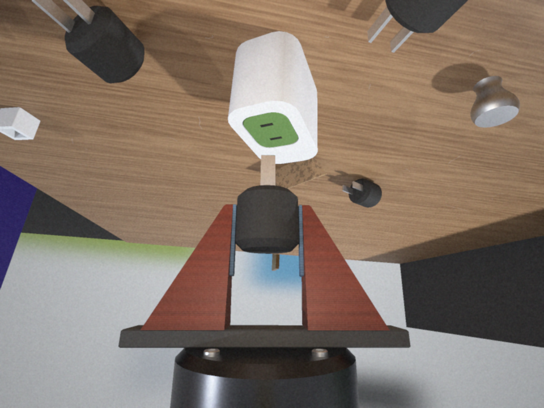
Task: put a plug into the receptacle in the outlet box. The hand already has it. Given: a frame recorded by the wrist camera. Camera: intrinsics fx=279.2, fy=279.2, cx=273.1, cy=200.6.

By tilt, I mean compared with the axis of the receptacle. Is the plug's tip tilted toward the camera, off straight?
Yes.

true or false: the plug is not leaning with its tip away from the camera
true

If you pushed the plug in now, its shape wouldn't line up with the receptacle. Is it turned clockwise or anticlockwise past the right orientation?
It's turned clockwise past it.

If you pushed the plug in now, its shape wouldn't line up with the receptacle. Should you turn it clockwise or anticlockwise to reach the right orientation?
Turn it anticlockwise.

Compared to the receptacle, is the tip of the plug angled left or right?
Left.

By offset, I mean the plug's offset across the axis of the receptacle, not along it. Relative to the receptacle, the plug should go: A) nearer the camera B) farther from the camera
B

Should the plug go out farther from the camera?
Yes

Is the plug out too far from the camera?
No
